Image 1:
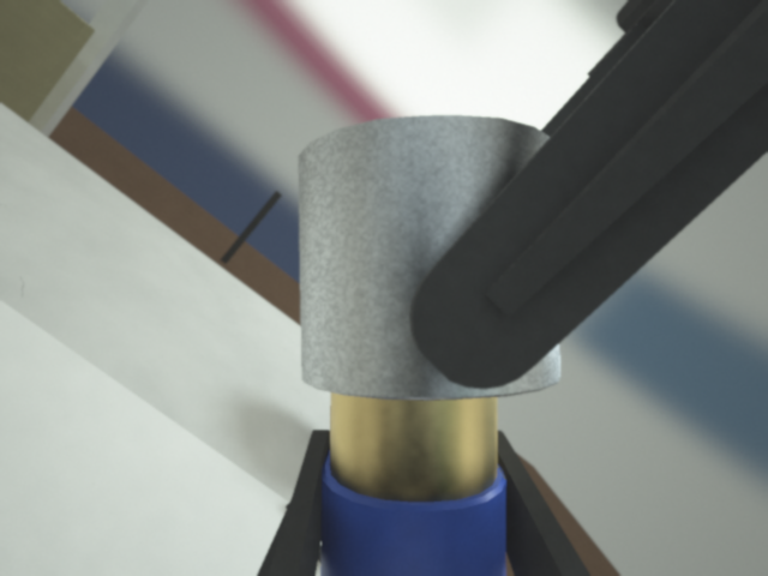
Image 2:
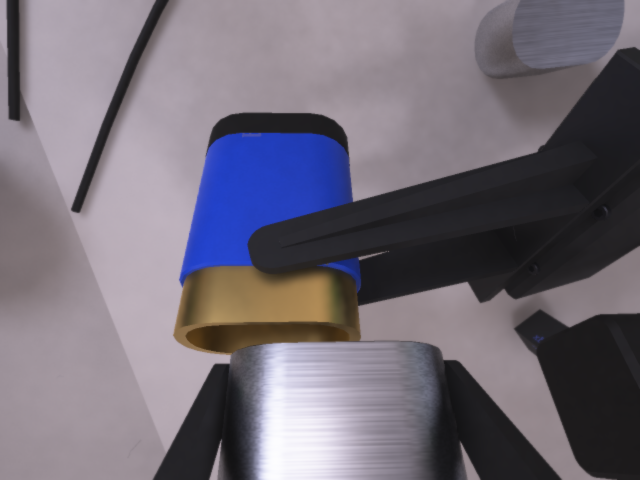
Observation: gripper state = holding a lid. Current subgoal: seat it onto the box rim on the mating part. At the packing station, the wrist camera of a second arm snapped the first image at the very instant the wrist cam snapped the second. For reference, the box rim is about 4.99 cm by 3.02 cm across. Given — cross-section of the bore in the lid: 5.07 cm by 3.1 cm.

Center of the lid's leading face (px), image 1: (417, 361)
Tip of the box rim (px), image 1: (407, 372)
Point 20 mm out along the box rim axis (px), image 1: (407, 278)
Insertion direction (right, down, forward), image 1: [-0.01, 1.00, -0.02]
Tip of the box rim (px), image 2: (269, 340)
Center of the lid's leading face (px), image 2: (335, 357)
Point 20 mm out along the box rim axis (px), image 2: (265, 422)
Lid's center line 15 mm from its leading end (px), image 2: (338, 421)
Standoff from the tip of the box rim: 4.9 mm
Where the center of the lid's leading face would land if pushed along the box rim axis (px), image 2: (334, 339)
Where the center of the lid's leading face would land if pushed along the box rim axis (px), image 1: (417, 390)
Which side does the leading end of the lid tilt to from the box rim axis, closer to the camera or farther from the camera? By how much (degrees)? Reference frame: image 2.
2° closer
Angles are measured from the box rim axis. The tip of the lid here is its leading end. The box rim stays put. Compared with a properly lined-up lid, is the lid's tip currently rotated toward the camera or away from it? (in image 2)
The tip is rotated 2° toward the camera.
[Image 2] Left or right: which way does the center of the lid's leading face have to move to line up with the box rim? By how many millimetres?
17.8 mm left
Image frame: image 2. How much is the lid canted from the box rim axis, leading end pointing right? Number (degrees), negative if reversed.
0
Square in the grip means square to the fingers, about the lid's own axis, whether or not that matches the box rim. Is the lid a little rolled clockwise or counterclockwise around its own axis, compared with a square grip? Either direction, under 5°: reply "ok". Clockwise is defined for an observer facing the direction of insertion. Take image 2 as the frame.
ok
